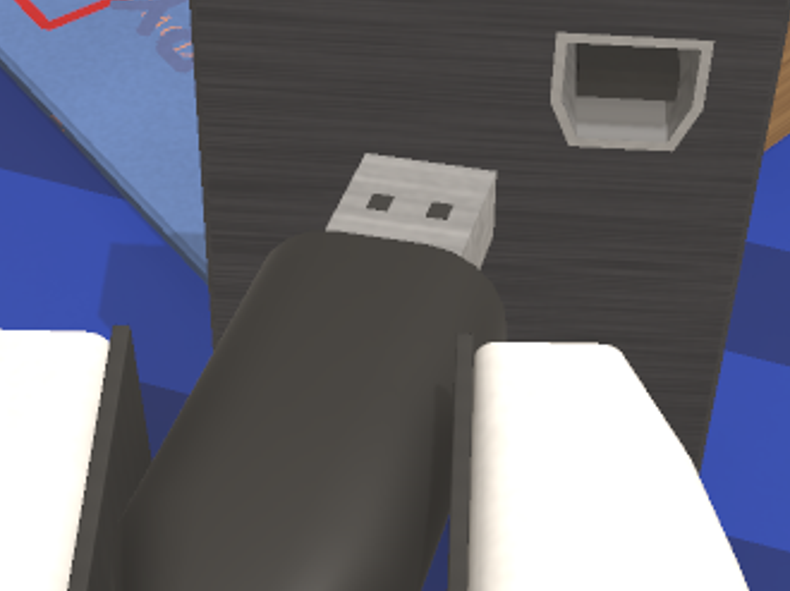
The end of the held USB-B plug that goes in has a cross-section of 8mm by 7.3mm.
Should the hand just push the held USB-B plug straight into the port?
No. Swing the held USB-B plug's back end 11° right and 14° away from the camera, pivoting on its tip. Twist it 2° clockwise, as seen from its back end. Move the held USB-B plug 12 mm right and 1 mm towards the camera. Then push it straight in.
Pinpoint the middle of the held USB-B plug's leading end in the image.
(430, 213)
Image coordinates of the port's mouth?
(628, 93)
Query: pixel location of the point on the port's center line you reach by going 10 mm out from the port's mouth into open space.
(632, 202)
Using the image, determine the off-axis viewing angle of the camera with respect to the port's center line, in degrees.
40°
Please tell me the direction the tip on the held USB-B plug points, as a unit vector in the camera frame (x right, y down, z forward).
[0.19, -0.60, 0.78]
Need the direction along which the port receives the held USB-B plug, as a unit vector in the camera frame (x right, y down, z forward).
[0.01, -0.78, 0.62]
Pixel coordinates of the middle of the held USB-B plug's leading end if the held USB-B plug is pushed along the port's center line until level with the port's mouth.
(435, 109)
